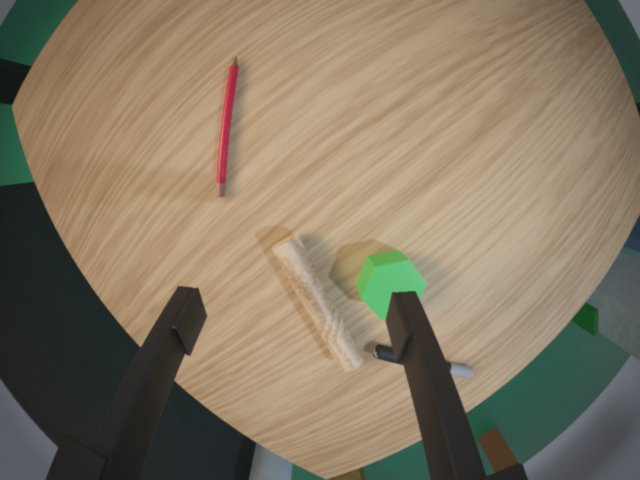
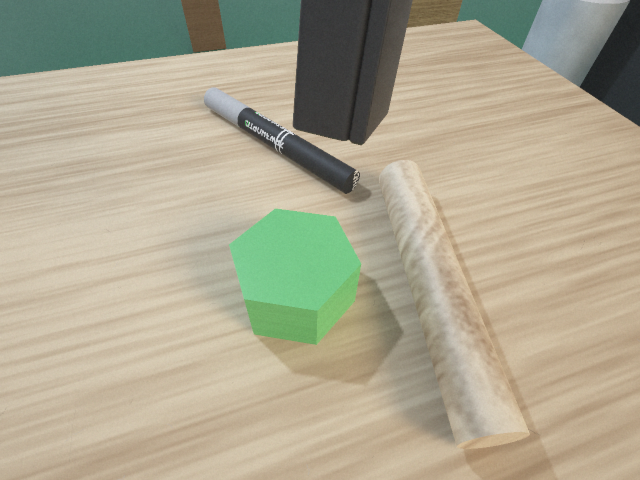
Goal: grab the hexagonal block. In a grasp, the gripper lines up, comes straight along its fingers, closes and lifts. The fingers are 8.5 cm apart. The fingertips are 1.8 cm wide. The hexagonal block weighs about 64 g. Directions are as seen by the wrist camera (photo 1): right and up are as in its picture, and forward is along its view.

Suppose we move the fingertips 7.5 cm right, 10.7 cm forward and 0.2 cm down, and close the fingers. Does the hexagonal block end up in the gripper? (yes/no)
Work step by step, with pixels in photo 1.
Open fingertips: (345, 277) and (437, 275)
Their height above the table: 2.1 cm
Way in: clear.
The fingers overlap it by 1.4 cm from their tips.
Width at the pads: 5.5 cm
Once gripped, the pads press on it about 10° from head-on.
Weight: about 64 g
Center of mass: (390, 284)
The pads can hold that.
Answer: yes

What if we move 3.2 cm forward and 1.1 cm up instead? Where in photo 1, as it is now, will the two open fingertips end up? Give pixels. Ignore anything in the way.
(225, 270) and (374, 272)

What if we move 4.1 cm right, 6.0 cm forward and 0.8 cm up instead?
(299, 271) and (421, 271)

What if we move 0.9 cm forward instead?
(210, 298) and (383, 302)

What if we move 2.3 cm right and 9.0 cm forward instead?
(280, 277) and (387, 277)

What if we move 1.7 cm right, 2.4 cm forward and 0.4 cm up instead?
(250, 285) and (406, 286)

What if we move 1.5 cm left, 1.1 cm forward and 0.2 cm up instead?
(186, 292) and (351, 298)

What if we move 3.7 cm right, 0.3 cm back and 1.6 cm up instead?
(278, 271) and (464, 270)

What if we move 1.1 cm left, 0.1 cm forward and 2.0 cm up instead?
(182, 258) and (363, 262)
